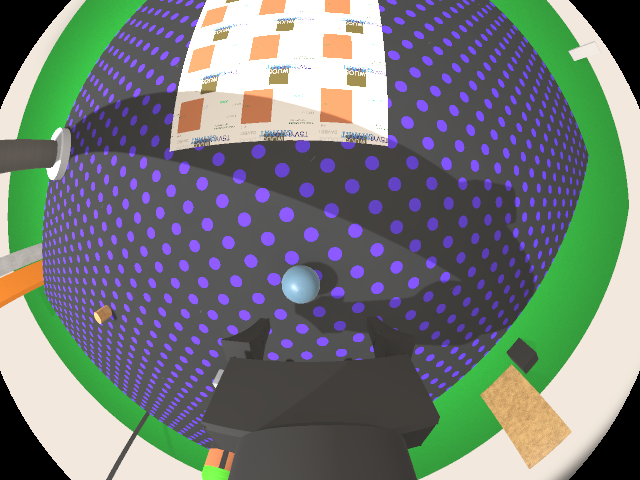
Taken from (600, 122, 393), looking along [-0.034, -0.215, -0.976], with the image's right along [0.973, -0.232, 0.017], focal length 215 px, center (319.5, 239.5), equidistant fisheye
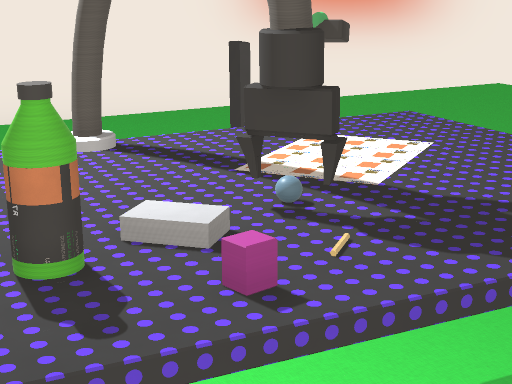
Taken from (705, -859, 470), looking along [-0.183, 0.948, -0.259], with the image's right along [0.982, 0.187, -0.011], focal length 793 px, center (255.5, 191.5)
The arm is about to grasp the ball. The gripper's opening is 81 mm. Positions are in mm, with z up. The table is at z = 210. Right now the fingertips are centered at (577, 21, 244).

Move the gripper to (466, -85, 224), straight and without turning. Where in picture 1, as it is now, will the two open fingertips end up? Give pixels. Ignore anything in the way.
(223, 387) and (284, 394)

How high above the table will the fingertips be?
14 mm

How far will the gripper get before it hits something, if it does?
About 118 mm

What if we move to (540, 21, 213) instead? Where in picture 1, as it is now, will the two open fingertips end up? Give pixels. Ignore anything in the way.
(242, 310) and (323, 312)

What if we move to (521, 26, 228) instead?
(219, 316) and (301, 321)
